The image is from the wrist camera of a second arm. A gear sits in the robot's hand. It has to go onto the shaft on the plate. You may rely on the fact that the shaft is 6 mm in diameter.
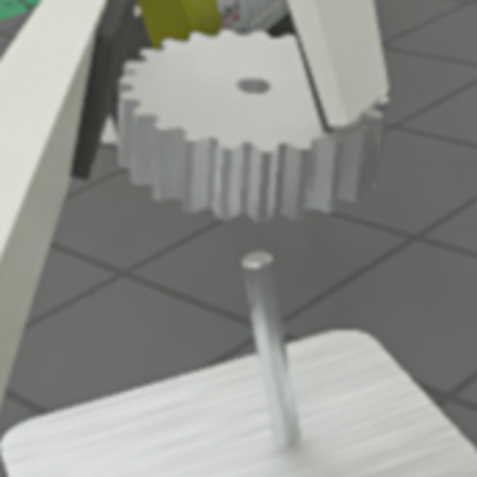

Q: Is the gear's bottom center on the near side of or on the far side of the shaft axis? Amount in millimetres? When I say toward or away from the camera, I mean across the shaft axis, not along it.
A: 4.8 mm to the far side
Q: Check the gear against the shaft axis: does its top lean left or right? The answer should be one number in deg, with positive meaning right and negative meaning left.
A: 11
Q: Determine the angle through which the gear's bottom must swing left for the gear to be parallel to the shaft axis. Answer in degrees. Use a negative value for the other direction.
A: -11
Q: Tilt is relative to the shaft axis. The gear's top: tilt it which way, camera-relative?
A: Away from the camera.
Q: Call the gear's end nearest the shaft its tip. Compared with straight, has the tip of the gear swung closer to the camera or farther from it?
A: farther
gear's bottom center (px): (249, 153)
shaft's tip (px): (256, 257)
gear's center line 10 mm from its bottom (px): (252, 108)
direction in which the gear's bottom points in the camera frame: [-0.10, 0.90, 0.42]
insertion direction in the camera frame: [0.11, 0.93, 0.34]
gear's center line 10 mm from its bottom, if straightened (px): (241, 106)
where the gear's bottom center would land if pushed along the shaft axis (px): (263, 245)
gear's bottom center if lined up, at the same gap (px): (241, 164)
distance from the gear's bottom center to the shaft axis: 5.2 mm
